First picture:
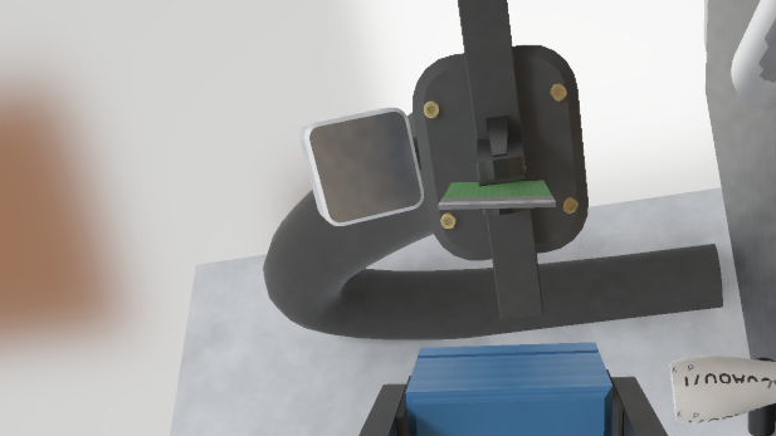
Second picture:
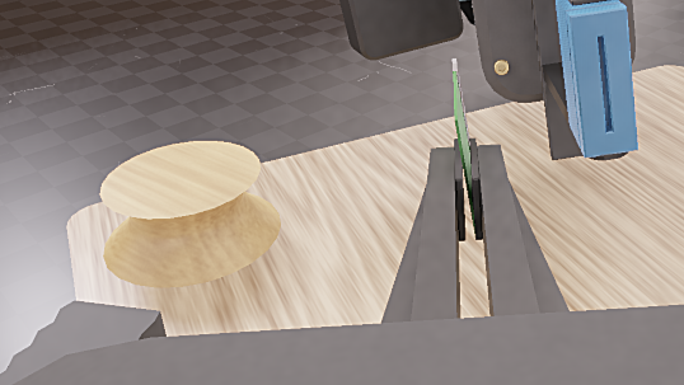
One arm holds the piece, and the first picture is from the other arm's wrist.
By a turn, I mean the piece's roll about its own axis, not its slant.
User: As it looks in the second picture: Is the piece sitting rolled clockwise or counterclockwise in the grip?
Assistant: counterclockwise
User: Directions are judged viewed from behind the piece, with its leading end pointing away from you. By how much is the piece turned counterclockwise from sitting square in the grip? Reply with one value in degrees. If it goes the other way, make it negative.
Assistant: 6
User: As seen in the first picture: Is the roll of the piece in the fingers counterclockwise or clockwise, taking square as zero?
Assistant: clockwise
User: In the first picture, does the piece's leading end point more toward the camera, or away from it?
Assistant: toward
